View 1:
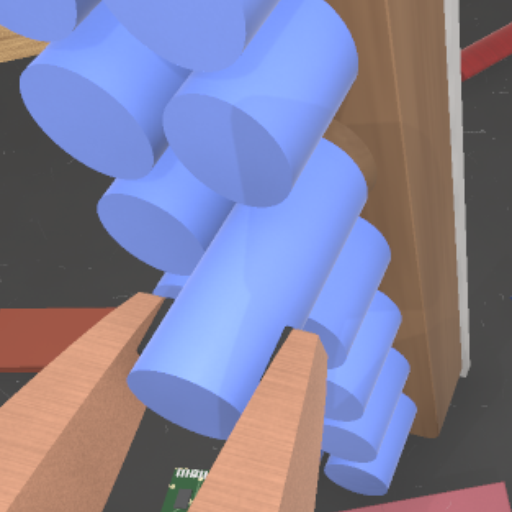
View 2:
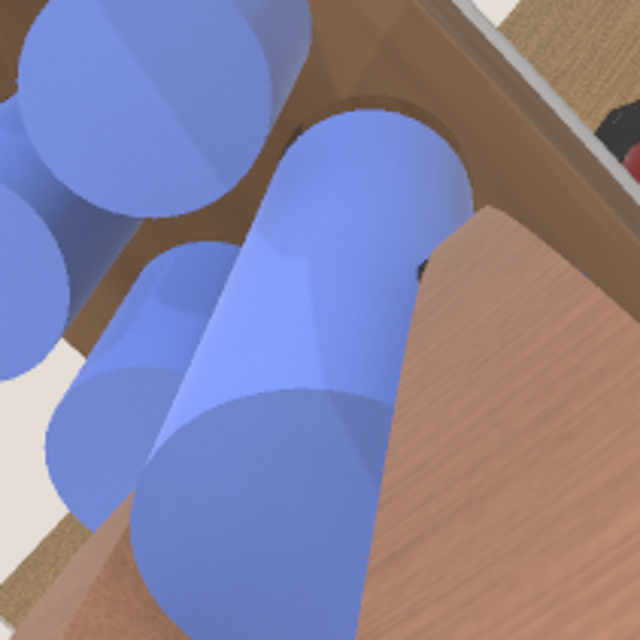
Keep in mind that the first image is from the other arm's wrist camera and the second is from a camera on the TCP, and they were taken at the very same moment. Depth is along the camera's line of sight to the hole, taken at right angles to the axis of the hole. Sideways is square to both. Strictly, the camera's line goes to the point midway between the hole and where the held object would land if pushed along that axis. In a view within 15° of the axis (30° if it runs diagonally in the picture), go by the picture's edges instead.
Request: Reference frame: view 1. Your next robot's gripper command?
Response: It's lined up and straight, so push it straight in.
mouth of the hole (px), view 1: (328, 159)
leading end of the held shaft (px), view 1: (319, 176)
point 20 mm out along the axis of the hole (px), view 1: (299, 211)
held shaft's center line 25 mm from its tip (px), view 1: (280, 245)
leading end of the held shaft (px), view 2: (370, 208)
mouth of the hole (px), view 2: (372, 190)
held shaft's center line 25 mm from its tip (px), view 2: (358, 284)
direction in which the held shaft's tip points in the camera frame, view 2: [0.16, -0.26, 0.95]
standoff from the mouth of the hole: 7.0 mm
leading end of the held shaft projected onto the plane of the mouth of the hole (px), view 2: (373, 191)
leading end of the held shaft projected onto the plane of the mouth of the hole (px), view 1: (329, 159)
